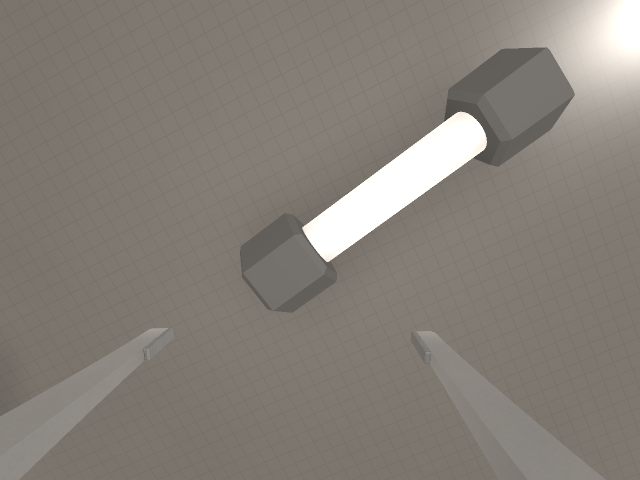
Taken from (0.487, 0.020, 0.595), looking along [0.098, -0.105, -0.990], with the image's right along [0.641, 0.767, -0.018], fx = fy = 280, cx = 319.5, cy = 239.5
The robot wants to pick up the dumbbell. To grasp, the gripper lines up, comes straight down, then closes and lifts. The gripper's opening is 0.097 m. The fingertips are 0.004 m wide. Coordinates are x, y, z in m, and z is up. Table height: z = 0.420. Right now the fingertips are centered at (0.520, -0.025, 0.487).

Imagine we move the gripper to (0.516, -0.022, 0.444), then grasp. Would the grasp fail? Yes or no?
Yes
